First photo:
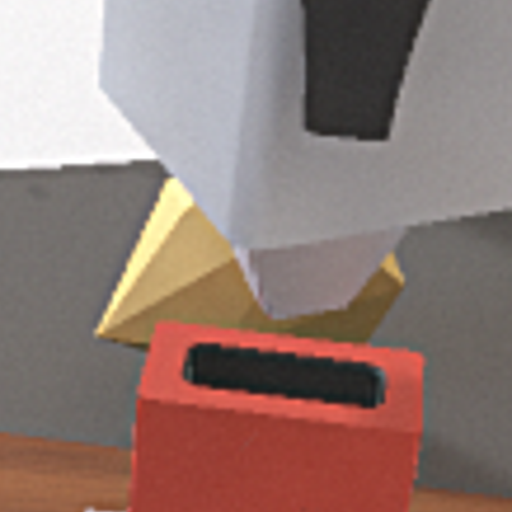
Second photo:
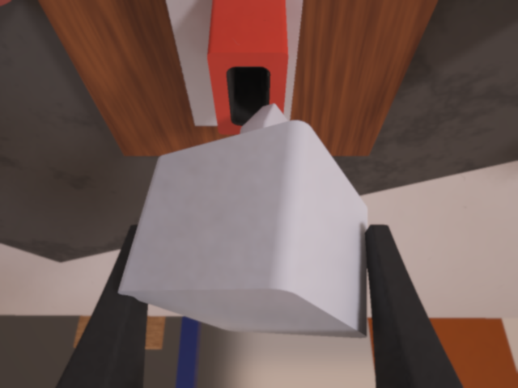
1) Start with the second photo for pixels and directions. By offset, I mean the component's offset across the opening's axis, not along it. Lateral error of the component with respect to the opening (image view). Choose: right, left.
Right
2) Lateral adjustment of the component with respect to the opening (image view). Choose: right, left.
Left
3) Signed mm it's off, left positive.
-9 mm
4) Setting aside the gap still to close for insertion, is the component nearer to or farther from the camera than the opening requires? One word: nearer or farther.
farther
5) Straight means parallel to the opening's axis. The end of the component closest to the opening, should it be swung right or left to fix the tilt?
It should be swung left.
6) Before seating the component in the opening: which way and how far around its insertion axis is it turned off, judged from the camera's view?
counterclockwise 31°
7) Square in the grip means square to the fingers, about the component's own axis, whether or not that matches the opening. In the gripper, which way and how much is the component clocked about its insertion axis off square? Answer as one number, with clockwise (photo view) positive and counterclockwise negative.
-31°
